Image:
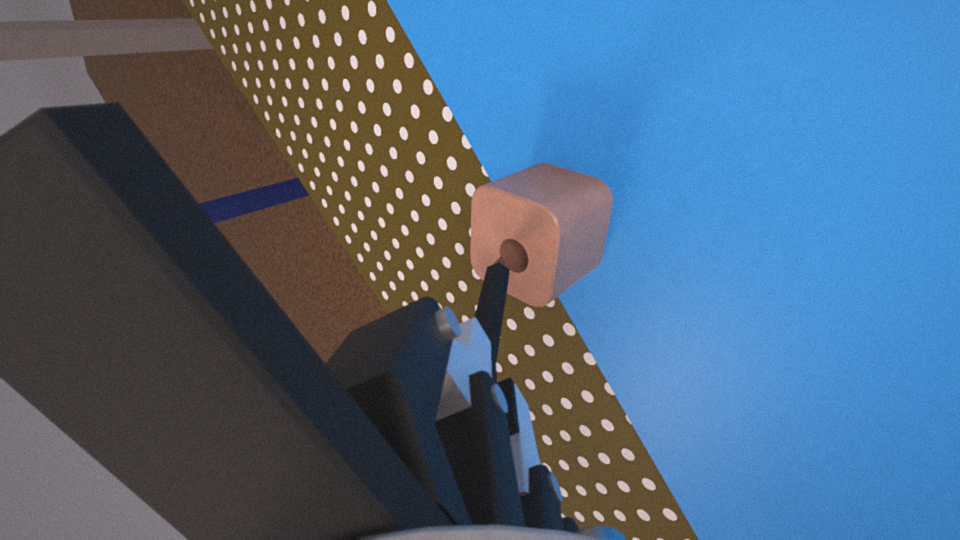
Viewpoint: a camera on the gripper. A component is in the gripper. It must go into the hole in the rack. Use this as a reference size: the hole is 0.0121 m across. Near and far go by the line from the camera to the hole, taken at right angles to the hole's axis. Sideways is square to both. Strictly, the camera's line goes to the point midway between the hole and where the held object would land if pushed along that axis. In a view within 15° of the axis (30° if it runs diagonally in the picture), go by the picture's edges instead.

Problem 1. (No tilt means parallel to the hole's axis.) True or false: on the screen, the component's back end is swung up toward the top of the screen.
False
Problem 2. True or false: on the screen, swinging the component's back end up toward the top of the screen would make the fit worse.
False
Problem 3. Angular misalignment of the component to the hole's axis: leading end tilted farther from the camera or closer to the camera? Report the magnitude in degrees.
farther, 29 deg
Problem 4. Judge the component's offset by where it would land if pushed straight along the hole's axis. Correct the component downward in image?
Yes
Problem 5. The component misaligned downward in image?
No
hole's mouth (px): (513, 256)
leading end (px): (501, 257)
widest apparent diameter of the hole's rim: 36 px
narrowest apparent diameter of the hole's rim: 25 px
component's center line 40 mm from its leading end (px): (487, 327)
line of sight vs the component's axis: 26 deg
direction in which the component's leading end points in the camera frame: [0.13, -0.46, 0.88]
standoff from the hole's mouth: 5 mm
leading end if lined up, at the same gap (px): (504, 261)
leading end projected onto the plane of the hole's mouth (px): (510, 252)
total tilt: 35 deg
